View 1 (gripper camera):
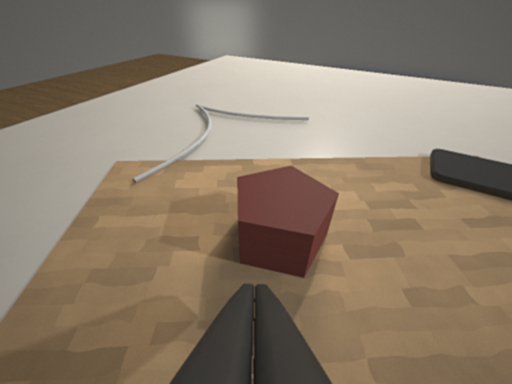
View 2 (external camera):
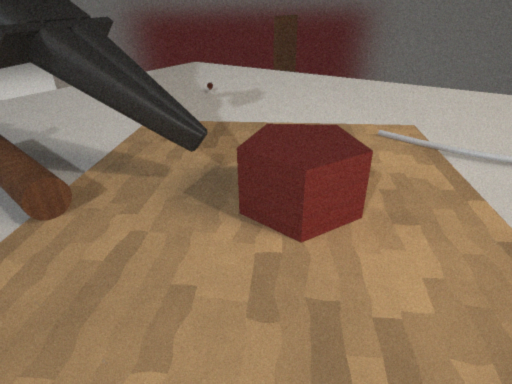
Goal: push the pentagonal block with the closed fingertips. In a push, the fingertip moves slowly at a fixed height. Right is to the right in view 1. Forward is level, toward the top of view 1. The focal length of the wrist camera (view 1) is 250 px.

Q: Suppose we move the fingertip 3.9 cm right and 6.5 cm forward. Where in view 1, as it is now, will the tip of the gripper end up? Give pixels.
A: (309, 212)

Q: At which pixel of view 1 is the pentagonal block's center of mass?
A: (281, 217)

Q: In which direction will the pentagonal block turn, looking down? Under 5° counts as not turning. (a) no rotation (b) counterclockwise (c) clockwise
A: b

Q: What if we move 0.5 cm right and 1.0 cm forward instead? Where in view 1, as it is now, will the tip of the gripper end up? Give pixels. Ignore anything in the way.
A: (263, 280)

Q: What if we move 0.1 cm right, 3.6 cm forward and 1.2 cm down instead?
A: (255, 255)
